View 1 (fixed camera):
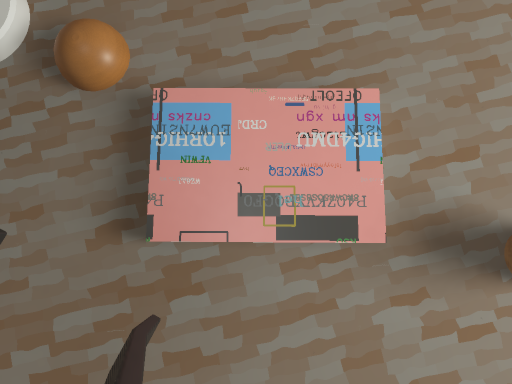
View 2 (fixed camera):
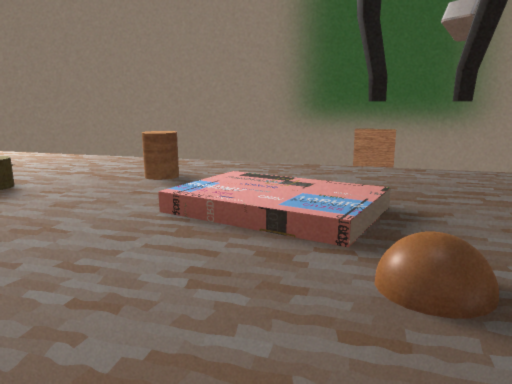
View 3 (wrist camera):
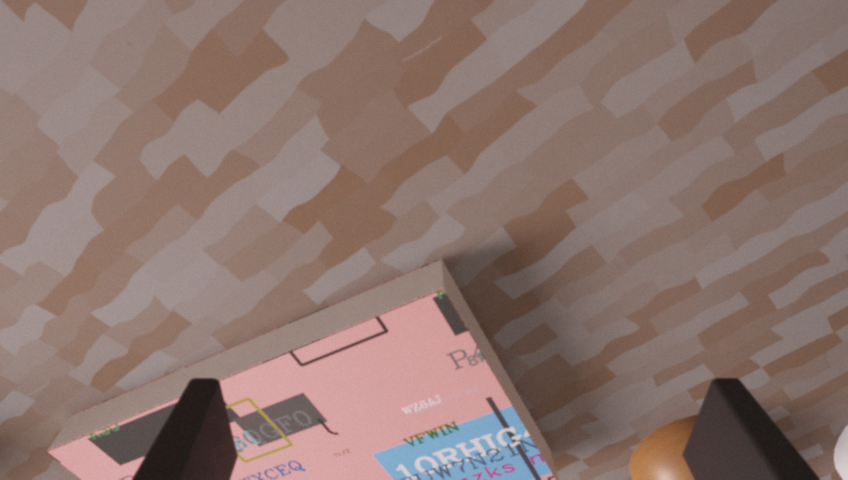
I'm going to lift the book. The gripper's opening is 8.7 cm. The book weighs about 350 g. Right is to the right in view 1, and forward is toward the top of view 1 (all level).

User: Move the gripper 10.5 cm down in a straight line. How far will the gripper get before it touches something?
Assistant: About 10.0 cm
